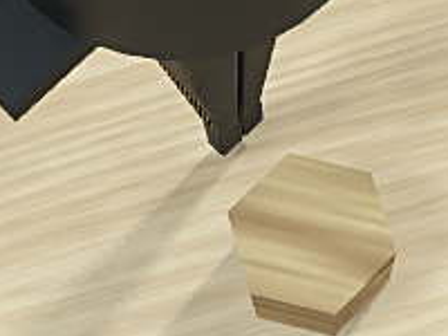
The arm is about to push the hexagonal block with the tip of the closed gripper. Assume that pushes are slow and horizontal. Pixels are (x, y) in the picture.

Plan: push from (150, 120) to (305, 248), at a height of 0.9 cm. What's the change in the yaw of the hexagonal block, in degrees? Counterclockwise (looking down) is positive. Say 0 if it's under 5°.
0
